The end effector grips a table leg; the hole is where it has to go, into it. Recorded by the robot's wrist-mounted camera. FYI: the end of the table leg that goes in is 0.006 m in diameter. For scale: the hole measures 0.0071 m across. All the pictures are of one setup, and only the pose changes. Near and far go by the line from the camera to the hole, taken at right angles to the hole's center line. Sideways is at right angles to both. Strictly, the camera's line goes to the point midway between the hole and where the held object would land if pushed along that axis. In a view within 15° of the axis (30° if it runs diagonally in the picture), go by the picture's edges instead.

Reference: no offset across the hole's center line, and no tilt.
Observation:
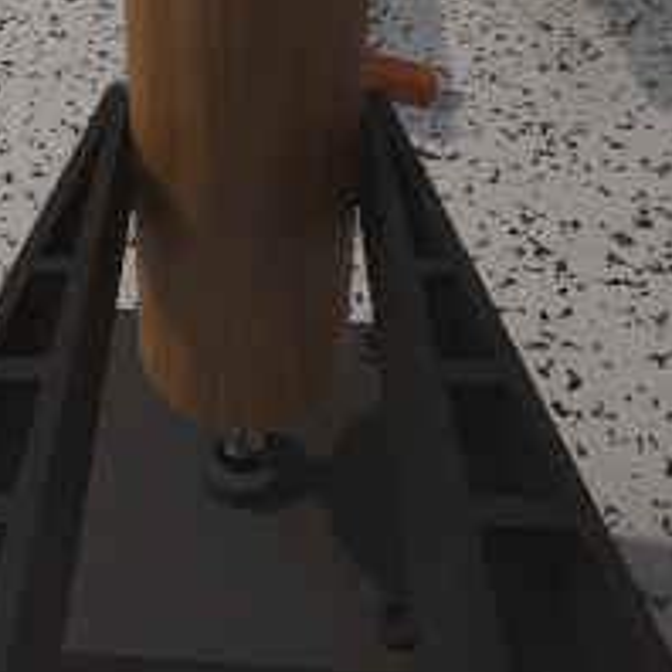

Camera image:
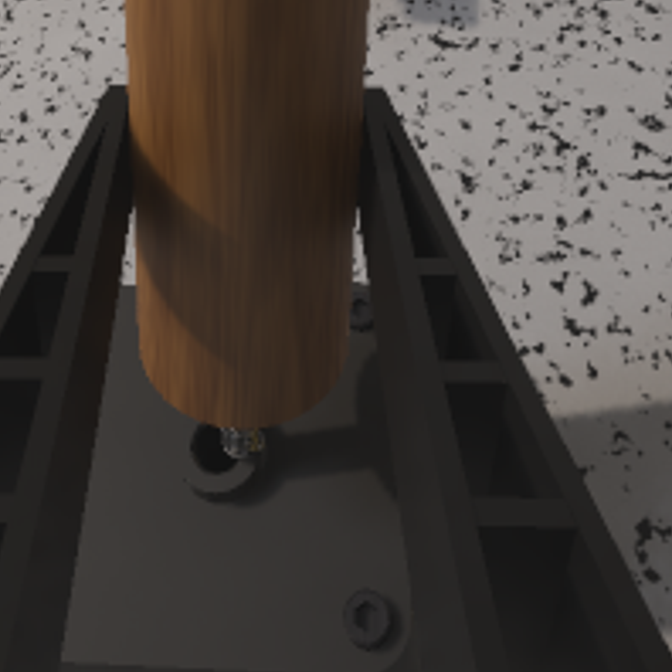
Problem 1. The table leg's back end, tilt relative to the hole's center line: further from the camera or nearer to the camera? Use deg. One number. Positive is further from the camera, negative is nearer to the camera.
9
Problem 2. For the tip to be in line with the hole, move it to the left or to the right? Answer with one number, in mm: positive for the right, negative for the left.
-3.3
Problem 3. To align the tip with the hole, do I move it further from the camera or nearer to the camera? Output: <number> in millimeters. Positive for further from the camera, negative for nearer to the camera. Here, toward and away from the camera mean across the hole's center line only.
1.7
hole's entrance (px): [218, 443]
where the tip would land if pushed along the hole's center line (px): [244, 443]
